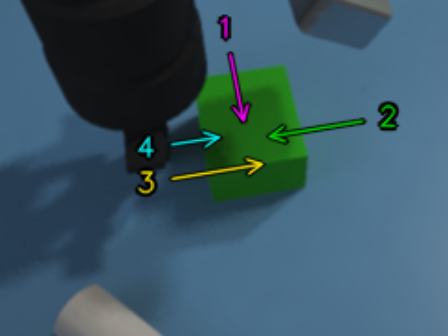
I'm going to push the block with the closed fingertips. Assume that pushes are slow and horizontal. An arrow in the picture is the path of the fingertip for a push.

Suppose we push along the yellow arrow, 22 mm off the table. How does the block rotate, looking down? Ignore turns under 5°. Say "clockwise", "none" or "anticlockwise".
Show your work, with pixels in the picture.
The push goes from [171, 178] to [262, 164].
In the picture, it goes mostly right.
The center of mass is at [249, 133].
The push's line passes below the center of mass.
Pushing right, below the center of mass, turns it counterclockwise.
Answer: anticlockwise
